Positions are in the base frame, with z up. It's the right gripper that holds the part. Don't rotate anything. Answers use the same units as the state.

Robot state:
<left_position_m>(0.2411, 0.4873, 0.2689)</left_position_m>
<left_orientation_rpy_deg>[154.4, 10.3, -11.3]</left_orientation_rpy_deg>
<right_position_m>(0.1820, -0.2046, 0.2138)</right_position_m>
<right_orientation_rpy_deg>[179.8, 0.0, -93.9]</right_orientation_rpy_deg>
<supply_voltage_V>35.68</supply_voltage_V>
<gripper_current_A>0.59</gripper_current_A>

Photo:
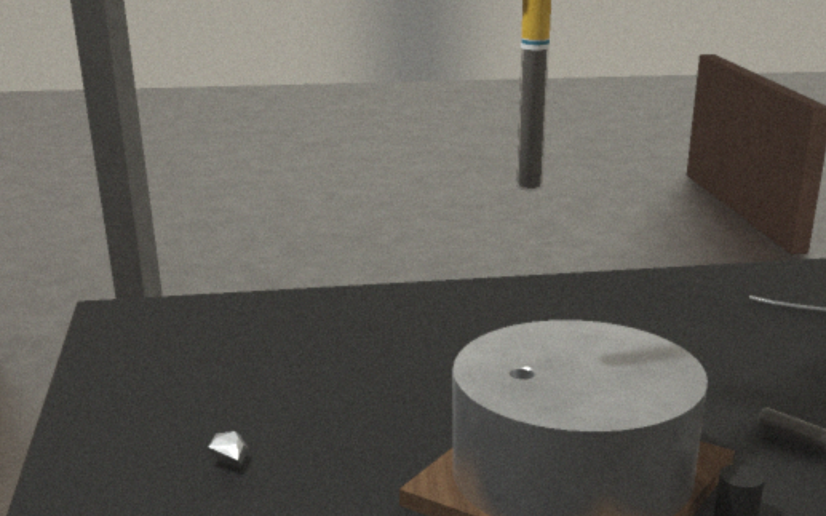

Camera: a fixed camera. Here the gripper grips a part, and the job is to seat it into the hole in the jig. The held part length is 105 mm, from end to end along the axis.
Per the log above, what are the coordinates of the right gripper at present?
(0.1820, -0.2046, 0.2138)
